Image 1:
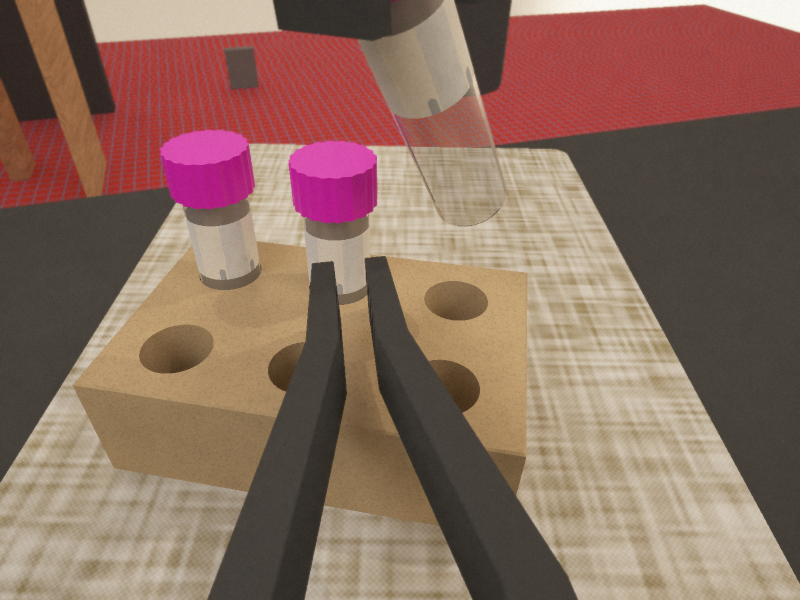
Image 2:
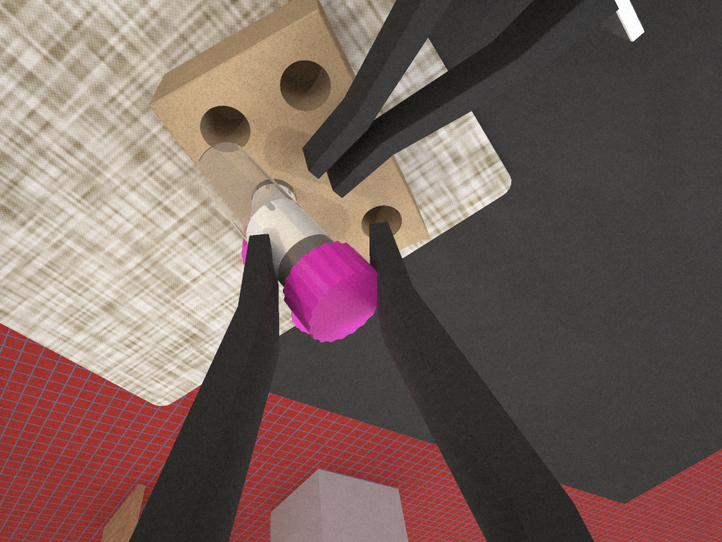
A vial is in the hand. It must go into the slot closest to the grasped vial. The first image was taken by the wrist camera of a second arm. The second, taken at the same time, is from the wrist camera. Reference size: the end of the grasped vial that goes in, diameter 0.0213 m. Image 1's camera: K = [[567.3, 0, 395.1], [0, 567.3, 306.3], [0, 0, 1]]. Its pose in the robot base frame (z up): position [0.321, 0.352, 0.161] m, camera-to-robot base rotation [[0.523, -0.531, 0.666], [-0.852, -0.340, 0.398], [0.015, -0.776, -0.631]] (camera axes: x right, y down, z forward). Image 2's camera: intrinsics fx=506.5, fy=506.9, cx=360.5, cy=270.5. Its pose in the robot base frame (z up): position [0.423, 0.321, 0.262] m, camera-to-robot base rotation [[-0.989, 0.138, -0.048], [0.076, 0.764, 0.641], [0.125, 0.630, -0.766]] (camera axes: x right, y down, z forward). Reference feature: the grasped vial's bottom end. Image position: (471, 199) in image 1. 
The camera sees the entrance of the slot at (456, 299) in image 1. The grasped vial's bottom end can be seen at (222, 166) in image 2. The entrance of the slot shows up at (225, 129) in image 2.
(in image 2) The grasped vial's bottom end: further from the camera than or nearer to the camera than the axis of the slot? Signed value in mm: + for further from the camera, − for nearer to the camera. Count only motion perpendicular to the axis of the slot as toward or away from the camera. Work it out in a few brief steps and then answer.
Image 2: tip at (222, 166), slot at (225, 129)
Image 1: tip at (471, 199), slot at (456, 299)
Let g be the gap along the axis, d the offset away from image 2's camera, and s the offset to the right in image 2
s ≈ 1.3 mm
In image 2 it looks 13.9 mm out along the axis: 0.42 g + 0.91 d - 0.01 s = 13.9
In image 1 it looks 29.9 mm out along the axis: 0.79 g + 0.45 d - 0.43 s = 29.9
Solving: g = 40.5 mm, d = -3.4 mm
Answer: -3.4
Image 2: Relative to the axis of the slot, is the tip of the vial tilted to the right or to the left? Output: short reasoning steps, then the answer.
Tip at (222, 166)
50 mm back along its center line: (286, 239)
If it were straight, that would be at (208, 243)
The difference has a component of 77.0 px to the right
At about 3.22 px/mm, that's 77.0 / 3.22 = 23.9 mm
Its rear end leans asin(23.9 / 50) = 29° that way, so its tip points to the left
Answer: Left
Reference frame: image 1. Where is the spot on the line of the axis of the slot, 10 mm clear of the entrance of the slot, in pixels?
(458, 276)
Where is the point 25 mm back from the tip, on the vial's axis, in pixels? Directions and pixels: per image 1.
(448, 138)
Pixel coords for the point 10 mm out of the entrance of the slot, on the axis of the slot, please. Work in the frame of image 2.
(223, 139)
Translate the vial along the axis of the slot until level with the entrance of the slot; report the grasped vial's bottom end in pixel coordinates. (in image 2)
(229, 123)
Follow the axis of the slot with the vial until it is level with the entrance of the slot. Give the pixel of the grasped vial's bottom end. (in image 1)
(459, 306)
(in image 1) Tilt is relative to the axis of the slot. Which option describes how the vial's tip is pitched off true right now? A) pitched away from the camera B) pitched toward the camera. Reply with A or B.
A
